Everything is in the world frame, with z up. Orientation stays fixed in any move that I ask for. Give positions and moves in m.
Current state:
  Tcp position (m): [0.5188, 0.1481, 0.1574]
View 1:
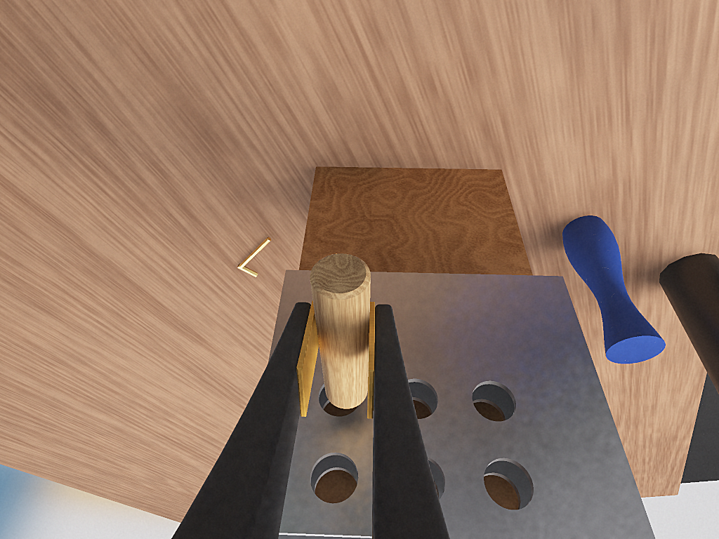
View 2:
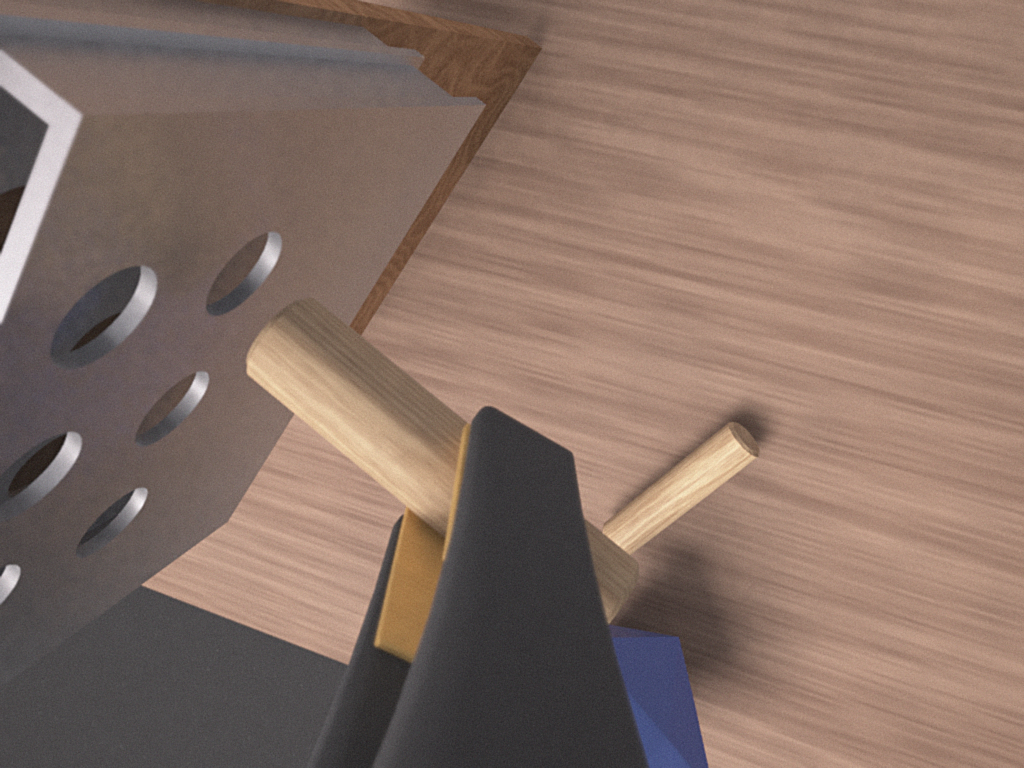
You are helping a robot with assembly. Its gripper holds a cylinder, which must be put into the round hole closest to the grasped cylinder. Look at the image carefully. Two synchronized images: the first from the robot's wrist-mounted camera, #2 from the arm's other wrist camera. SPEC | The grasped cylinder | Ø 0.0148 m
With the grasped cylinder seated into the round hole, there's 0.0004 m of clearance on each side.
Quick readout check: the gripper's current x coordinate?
0.5188 m
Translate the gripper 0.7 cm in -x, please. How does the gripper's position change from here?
[-0.0070, 0.0000, 0.0000]
